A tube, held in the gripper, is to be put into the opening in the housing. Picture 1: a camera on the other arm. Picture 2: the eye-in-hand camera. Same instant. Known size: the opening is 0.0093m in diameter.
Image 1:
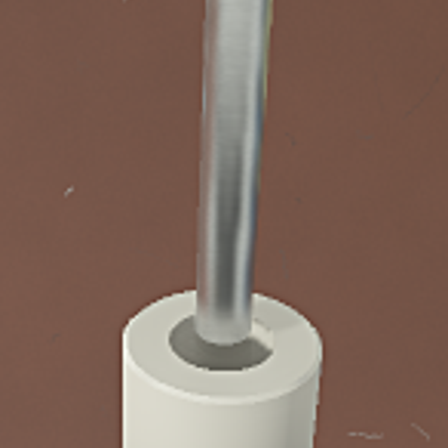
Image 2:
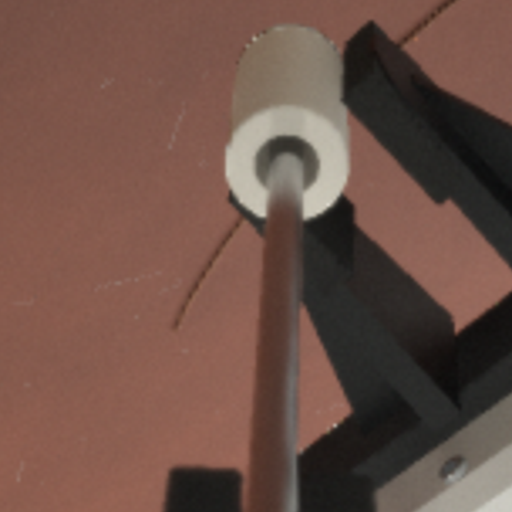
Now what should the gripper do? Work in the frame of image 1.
It's lined up and straight, so push it straight in.
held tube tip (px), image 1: x=223, y=328
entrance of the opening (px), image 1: x=222, y=340
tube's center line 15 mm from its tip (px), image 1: x=230, y=168
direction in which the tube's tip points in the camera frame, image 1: [-0.04, 0.79, 0.62]
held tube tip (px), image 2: x=286, y=169
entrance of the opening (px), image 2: x=286, y=166
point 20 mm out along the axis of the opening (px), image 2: x=283, y=231
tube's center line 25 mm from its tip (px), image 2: x=282, y=254
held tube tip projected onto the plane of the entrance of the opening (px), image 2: x=286, y=166
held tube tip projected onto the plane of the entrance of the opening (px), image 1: x=222, y=340
